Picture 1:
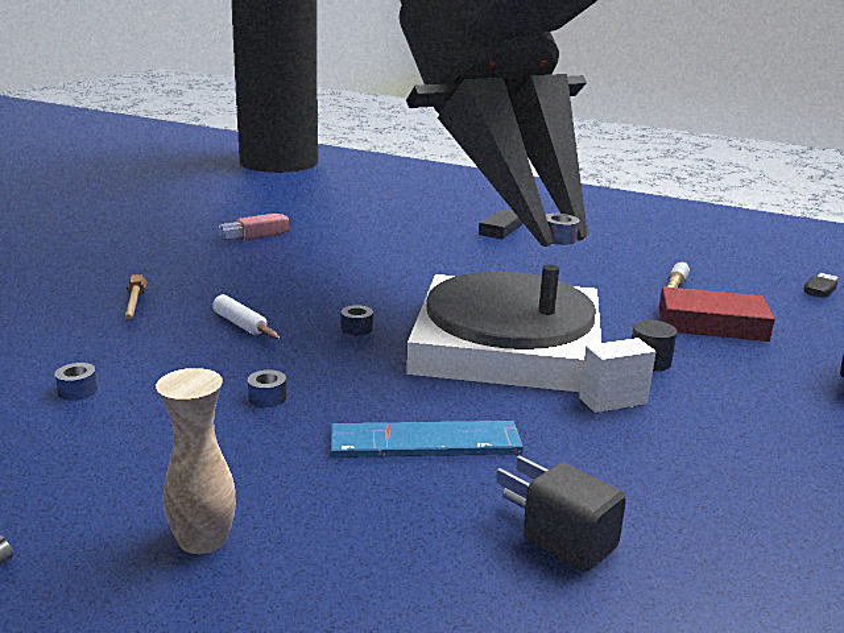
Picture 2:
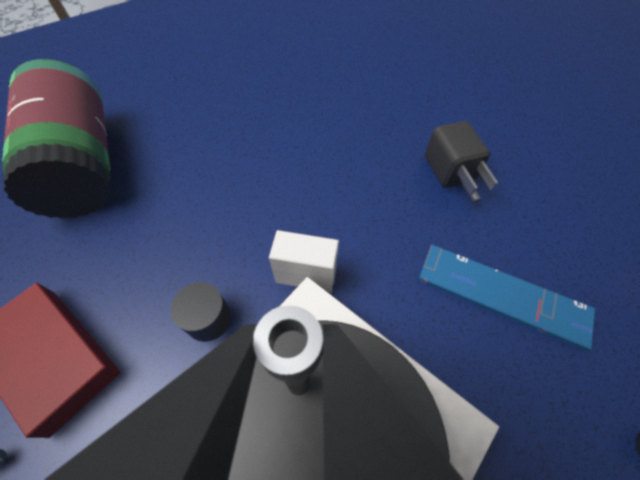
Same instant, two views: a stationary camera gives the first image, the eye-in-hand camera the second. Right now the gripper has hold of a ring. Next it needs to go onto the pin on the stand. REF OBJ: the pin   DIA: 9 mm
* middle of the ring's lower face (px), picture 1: (558, 239)
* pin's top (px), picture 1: (551, 267)
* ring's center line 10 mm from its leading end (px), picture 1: (561, 220)
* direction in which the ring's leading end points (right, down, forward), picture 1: [-0.06, 0.90, 0.42]
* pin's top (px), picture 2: (294, 371)
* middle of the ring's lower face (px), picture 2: (291, 348)
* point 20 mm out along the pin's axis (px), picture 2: (290, 359)
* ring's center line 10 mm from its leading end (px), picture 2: (288, 339)
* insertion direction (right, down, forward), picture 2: [0.00, 0.50, 0.86]
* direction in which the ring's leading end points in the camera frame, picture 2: [0.02, 0.53, 0.85]
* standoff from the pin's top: 17 mm
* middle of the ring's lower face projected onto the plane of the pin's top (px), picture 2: (295, 360)
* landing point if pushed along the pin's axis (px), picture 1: (555, 269)
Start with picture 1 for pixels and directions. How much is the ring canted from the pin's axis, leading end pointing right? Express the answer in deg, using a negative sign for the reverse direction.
-2
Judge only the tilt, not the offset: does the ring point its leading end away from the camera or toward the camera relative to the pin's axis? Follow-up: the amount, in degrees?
1° away
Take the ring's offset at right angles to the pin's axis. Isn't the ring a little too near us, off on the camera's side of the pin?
Yes
